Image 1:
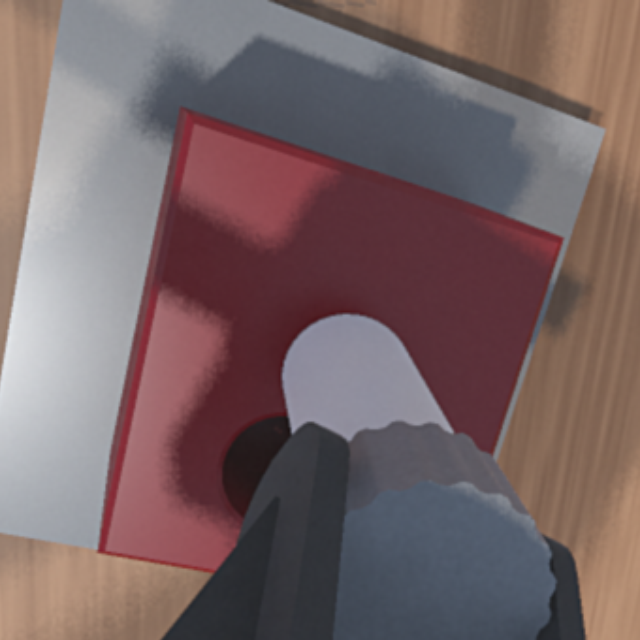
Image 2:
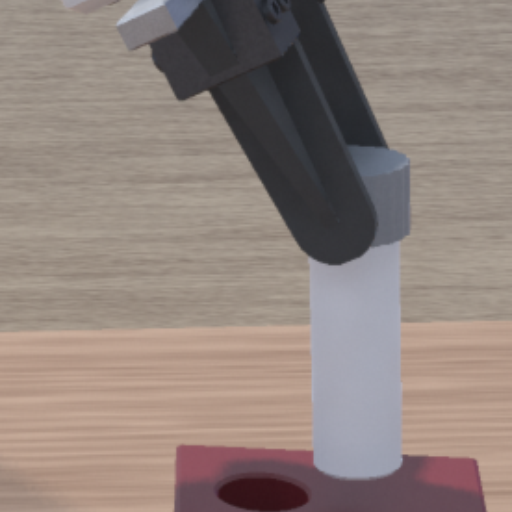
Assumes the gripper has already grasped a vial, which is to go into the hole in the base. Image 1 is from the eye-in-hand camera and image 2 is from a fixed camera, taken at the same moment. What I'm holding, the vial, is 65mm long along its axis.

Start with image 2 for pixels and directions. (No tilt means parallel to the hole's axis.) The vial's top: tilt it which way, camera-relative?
Toward the camera.
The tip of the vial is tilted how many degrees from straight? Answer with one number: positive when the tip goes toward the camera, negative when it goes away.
+2°
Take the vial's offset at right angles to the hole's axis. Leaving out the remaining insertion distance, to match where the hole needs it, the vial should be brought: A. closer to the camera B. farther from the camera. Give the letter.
B
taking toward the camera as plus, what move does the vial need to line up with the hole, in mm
-2.4 mm
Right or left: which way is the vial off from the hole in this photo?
It's off to the right.
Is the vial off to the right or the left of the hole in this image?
The right
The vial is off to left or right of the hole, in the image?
Right
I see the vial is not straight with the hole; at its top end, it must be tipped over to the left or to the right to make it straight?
It must be tipped to the right.
